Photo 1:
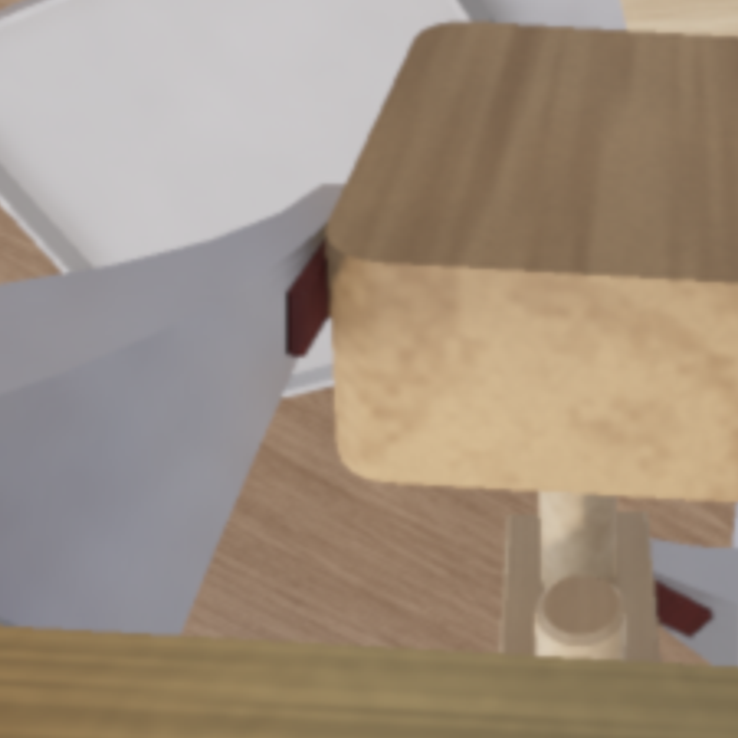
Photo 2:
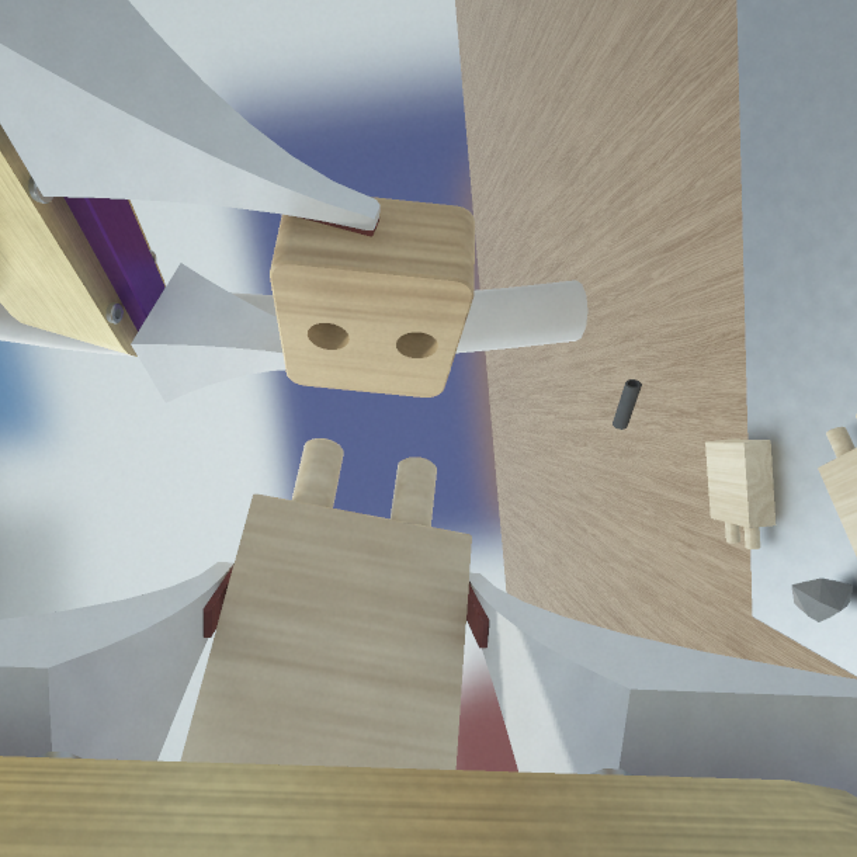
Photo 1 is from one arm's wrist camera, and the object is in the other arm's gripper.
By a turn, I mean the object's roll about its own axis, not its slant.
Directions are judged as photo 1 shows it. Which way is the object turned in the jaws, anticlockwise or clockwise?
Anticlockwise
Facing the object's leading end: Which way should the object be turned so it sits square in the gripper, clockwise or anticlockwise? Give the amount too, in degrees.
5° clockwise
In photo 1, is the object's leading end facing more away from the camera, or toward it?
Toward
